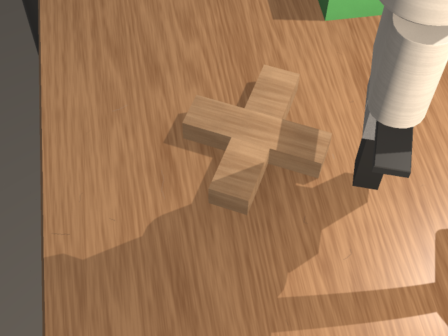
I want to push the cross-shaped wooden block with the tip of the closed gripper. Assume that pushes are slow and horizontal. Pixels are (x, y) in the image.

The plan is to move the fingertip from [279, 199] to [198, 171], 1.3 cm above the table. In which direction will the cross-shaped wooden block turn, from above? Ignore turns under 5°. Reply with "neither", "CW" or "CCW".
CW
